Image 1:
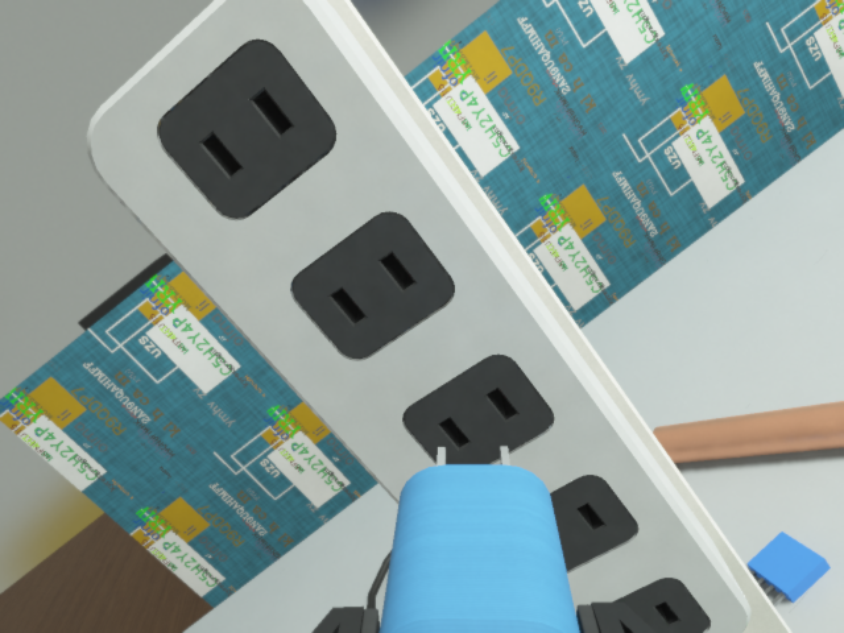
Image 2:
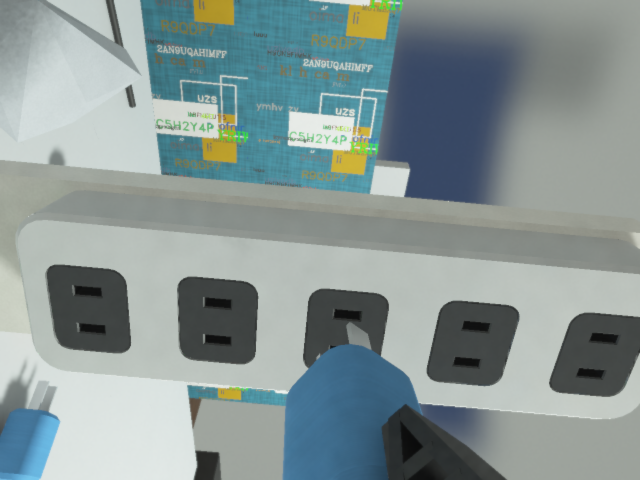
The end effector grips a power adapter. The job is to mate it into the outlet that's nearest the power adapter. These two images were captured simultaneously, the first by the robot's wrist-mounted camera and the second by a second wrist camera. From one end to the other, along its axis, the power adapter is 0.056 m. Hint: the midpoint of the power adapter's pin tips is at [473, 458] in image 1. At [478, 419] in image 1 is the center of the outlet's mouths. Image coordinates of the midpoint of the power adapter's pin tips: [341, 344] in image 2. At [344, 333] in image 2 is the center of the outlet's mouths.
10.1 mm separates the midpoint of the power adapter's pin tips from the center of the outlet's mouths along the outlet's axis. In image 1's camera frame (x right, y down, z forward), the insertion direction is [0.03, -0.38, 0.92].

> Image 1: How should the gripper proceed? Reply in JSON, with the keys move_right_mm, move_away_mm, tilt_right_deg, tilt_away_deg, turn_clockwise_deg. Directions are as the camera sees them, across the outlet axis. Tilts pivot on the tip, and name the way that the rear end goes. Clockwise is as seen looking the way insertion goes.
{"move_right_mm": 2.0, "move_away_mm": -2.8, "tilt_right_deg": 2, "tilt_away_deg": 3, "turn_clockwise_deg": -34}
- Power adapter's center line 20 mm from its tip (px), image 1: [474, 523]
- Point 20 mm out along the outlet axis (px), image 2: [347, 378]
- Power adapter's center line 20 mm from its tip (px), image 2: [349, 395]
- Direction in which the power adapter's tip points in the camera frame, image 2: [-0.03, -0.38, 0.93]
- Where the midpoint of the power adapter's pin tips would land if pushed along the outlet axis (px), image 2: [340, 324]
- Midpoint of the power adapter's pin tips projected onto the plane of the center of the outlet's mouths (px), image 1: [470, 431]
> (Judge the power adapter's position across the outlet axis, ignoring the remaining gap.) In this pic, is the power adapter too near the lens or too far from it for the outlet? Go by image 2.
Too near
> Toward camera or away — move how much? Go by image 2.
3 mm away from the camera.
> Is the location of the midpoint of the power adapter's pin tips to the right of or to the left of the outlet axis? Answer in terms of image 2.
Left
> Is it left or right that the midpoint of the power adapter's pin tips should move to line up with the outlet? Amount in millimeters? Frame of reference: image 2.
Right, 1 mm
